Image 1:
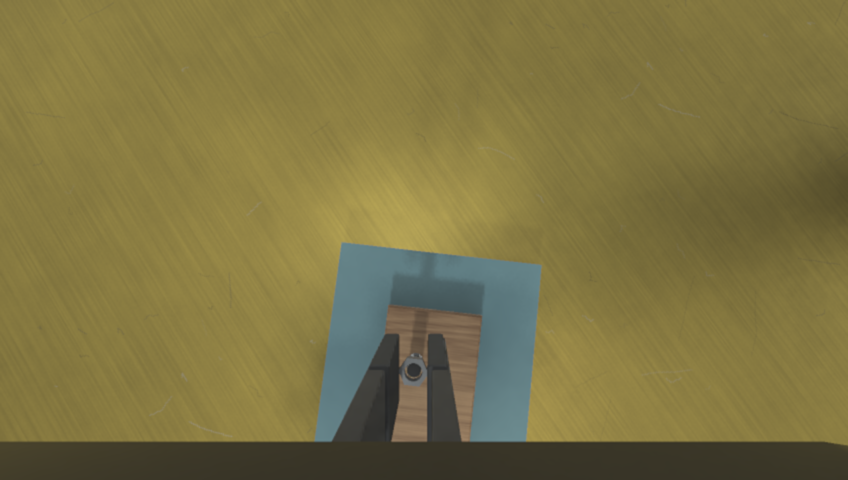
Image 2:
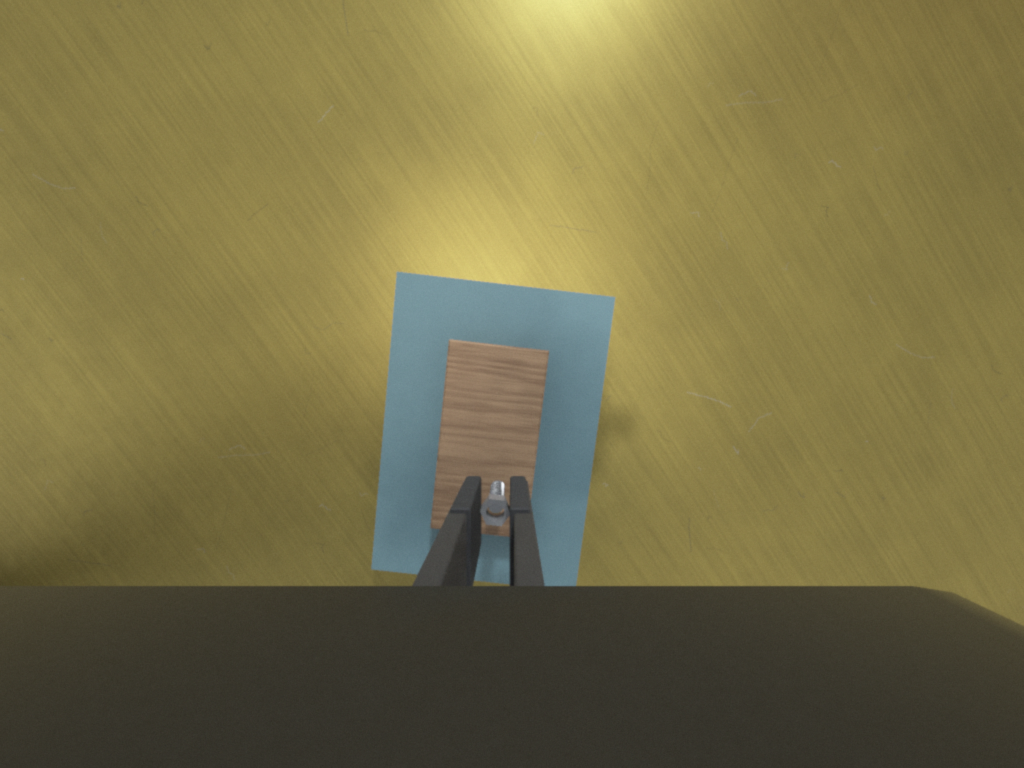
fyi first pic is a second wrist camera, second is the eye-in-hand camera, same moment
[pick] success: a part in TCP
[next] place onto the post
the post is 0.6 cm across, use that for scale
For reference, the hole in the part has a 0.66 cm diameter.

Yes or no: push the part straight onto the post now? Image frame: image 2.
Yes. It's lined up and straight, so guide it straight on.
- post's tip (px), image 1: (413, 370)
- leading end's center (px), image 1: (413, 369)
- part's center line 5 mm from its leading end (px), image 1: (413, 372)
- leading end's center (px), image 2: (495, 507)
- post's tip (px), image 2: (495, 506)
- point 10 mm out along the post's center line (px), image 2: (494, 517)
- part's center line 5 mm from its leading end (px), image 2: (495, 512)
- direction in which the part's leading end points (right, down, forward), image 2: [0.00, -0.10, 1.00]
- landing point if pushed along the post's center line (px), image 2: (495, 506)
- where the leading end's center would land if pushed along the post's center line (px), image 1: (413, 369)
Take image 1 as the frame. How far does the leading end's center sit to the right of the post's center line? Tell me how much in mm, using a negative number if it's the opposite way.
0.0
